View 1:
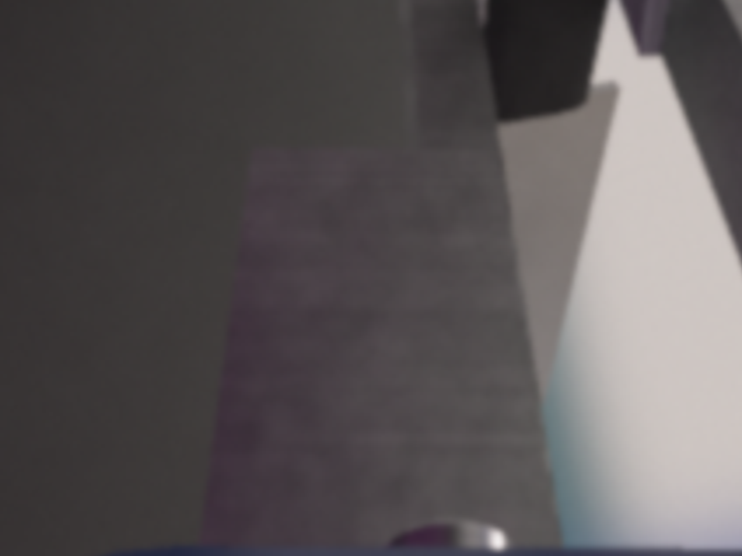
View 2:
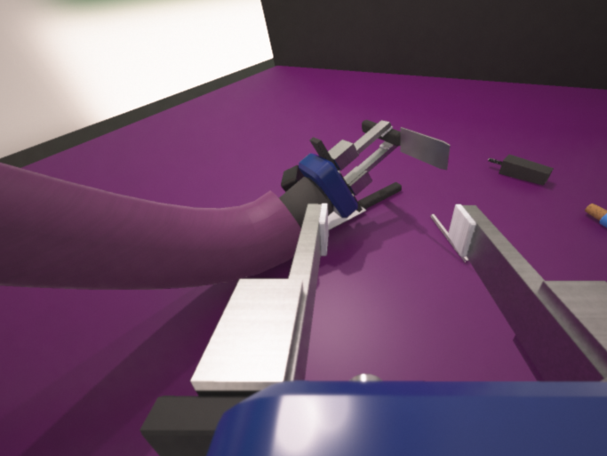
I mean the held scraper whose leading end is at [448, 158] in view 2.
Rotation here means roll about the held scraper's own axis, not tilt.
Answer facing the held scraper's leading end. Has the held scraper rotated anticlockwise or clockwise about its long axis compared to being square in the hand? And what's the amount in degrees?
20° clockwise
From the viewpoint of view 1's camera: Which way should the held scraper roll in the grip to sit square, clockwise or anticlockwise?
clockwise
